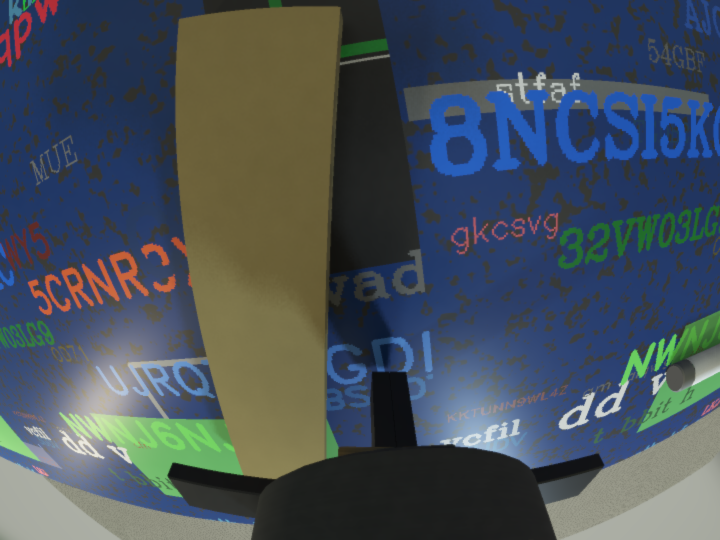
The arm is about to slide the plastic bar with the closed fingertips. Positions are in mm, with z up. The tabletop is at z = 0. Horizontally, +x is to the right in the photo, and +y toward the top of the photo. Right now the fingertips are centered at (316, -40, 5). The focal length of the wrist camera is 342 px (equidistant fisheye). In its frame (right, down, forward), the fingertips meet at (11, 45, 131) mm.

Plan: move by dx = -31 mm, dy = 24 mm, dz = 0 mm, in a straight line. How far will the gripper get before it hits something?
About 22 mm

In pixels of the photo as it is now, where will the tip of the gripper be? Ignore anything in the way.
(304, 336)

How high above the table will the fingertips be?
5 mm
